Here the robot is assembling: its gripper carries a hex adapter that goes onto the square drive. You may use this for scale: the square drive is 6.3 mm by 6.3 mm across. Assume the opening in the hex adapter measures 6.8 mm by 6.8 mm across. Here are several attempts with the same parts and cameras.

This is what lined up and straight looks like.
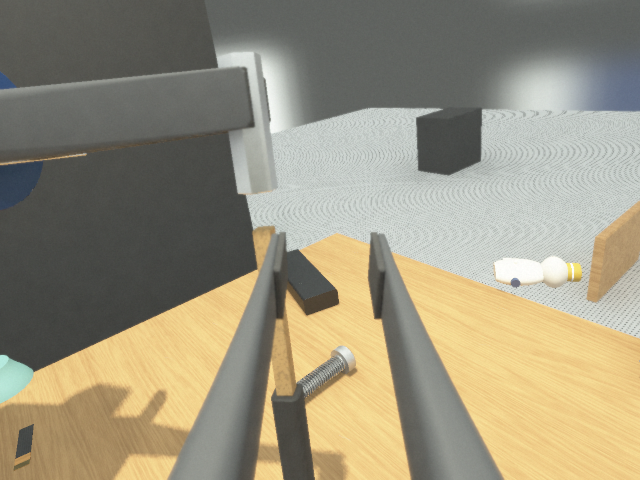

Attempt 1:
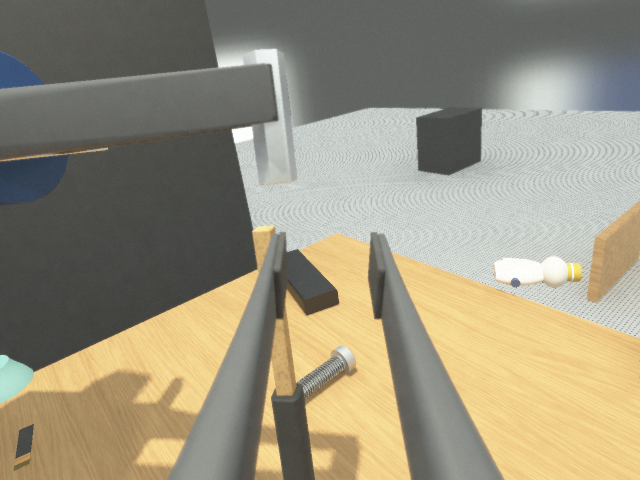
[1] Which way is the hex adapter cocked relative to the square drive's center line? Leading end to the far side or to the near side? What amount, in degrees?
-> near side, 3°
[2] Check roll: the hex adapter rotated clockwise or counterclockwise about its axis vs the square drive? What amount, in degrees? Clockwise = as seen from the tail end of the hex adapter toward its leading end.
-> clockwise, 5°
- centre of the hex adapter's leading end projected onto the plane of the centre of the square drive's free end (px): (283, 221)
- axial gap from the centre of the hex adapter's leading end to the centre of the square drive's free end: 14.0 mm

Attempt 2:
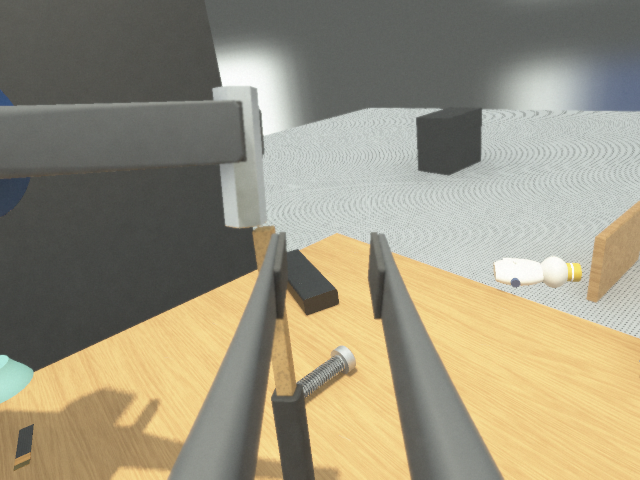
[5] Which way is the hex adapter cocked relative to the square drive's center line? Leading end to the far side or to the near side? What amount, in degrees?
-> near side, 1°
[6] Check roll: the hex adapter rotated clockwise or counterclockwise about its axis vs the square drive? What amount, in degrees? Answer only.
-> 0°
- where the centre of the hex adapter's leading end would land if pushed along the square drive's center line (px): (248, 233)
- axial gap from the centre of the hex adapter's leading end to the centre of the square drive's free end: 3.1 mm

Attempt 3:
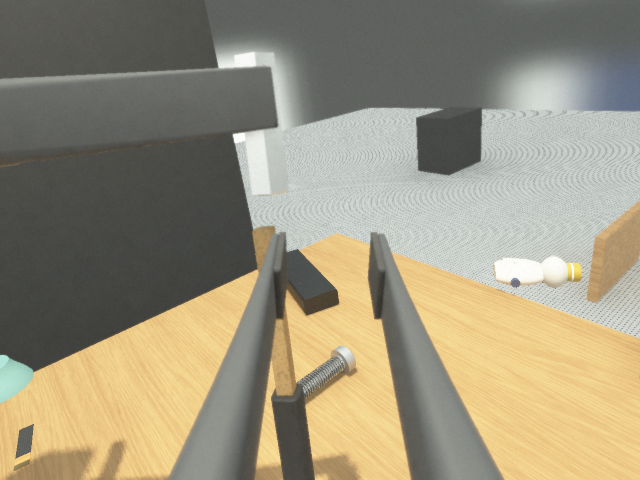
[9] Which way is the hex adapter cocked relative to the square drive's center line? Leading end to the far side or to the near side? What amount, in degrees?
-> far side, 1°
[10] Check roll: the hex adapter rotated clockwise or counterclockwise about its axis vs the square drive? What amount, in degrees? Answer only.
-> counterclockwise, 18°
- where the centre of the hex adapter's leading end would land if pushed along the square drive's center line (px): (275, 227)
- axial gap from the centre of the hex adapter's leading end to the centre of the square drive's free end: 12.0 mm
